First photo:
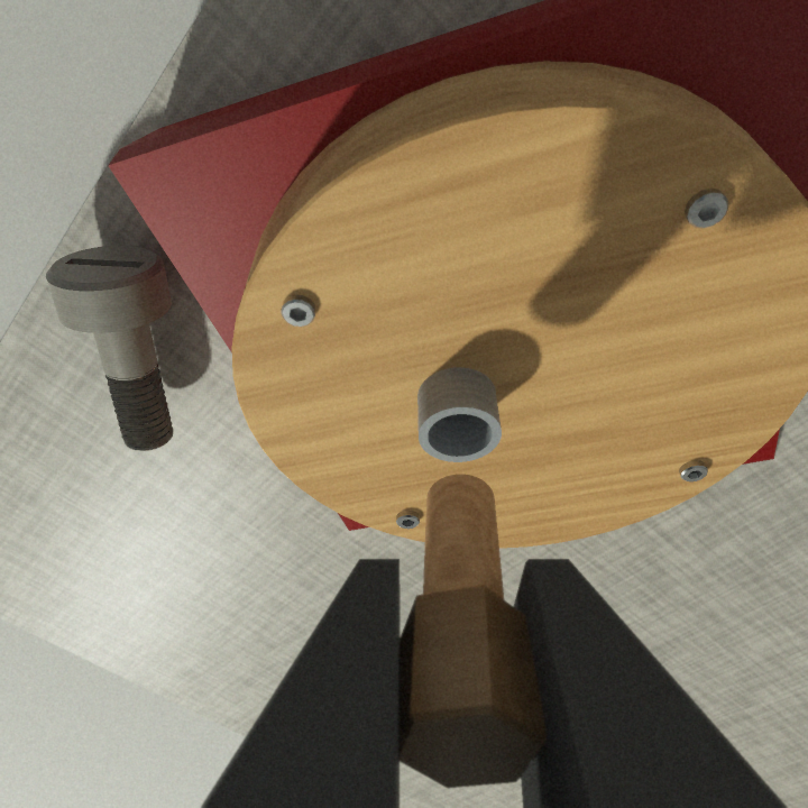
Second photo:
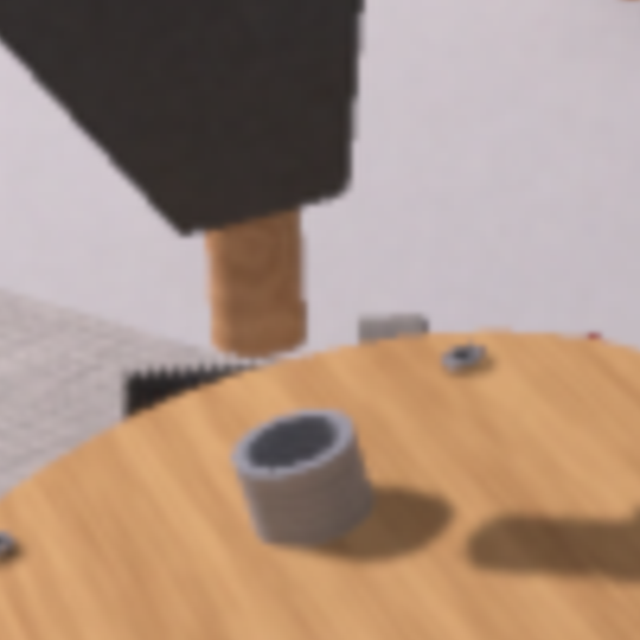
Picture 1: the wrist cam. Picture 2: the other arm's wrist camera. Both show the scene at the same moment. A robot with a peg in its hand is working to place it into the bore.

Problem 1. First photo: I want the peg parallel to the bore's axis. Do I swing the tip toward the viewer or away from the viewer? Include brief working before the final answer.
If it were straight, the peg would be seen about 55° from end-on
It's seen about 42° from end-on
Its rear end leans 55 - 42 = 13° toward the viewer, so its tip points away from the viewer
Answer: Toward
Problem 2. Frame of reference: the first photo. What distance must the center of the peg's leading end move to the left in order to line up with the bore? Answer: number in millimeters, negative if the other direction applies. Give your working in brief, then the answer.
Tip at (460, 500), bore at (459, 436)
Gap along the axis ≈ 11.8 mm
Pushed straight in, it lands at (455, 436)
Its miss has a component of 4.3 px to the left
Scale that way ≈ 6.57 px/mm
Offset = 4.3 / 6.57 = 0.7 mm
Answer: -0.7
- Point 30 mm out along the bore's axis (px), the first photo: (475, 625)
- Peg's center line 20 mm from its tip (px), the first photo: (463, 619)
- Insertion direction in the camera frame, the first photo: [0.00, -0.72, 0.70]
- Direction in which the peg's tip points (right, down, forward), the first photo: [0.06, -0.55, 0.84]
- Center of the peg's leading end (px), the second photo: (259, 338)
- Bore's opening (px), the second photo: (292, 442)
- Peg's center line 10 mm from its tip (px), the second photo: (254, 244)
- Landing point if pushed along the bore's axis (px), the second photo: (291, 439)
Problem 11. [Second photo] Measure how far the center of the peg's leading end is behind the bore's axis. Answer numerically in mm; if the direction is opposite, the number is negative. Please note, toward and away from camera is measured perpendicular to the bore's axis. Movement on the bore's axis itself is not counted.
0.7
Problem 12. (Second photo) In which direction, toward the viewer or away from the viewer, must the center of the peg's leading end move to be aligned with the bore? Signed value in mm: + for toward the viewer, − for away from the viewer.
0.7
